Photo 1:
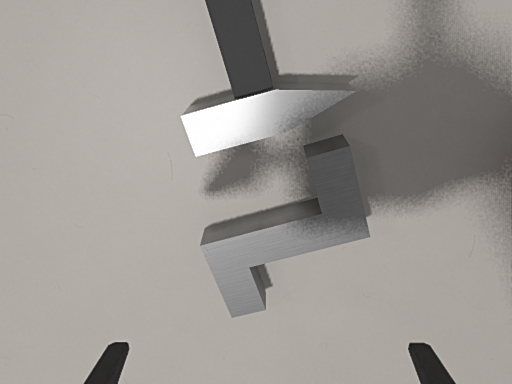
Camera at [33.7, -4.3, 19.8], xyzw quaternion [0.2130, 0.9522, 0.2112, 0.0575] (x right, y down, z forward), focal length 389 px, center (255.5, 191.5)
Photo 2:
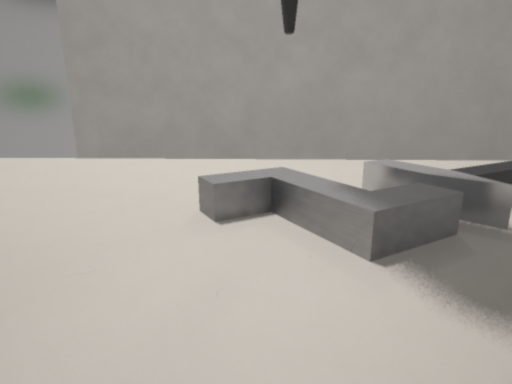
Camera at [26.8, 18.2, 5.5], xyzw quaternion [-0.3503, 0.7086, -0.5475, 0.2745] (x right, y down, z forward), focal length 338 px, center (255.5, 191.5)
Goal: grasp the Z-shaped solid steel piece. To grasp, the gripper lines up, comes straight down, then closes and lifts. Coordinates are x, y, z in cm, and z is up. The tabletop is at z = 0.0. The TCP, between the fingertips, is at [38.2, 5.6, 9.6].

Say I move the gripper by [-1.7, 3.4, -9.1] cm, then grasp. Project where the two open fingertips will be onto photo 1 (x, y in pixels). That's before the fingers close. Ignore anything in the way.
[233, 256] and [401, 255]

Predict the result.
A finger hits the Z-shaped solid steel piece on the way in.
